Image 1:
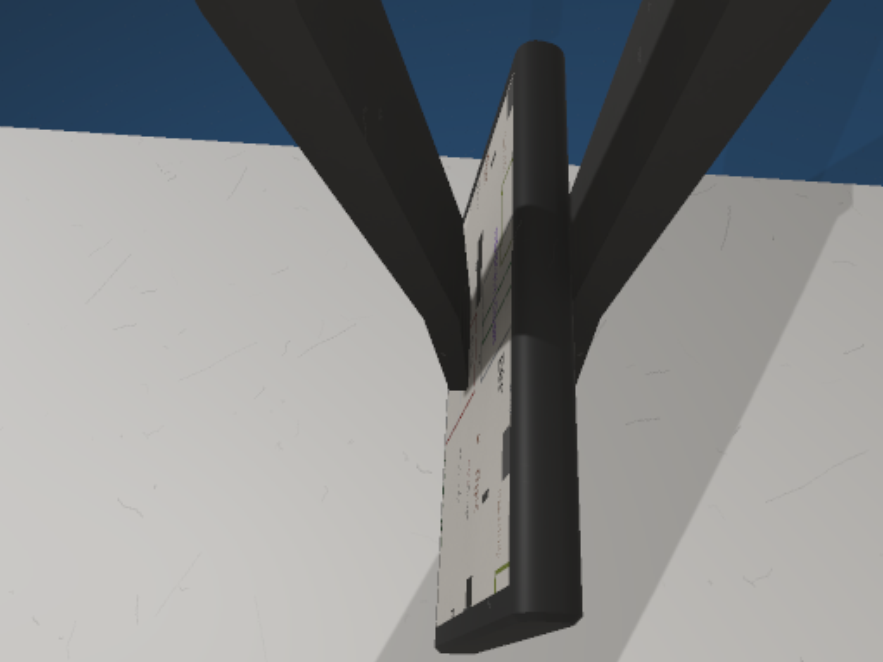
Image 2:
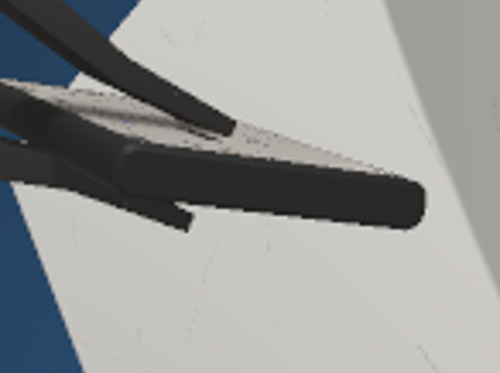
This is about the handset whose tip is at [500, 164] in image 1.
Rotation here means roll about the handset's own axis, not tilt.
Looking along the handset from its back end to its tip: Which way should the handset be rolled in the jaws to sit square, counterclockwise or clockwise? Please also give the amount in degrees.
16° counterclockwise
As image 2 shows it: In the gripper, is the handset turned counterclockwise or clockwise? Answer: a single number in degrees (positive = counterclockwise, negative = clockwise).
16
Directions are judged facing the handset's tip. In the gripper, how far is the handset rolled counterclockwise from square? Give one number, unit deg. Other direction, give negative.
16
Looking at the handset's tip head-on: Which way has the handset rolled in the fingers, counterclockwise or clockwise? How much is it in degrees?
16° counterclockwise
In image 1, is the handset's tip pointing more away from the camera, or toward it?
away
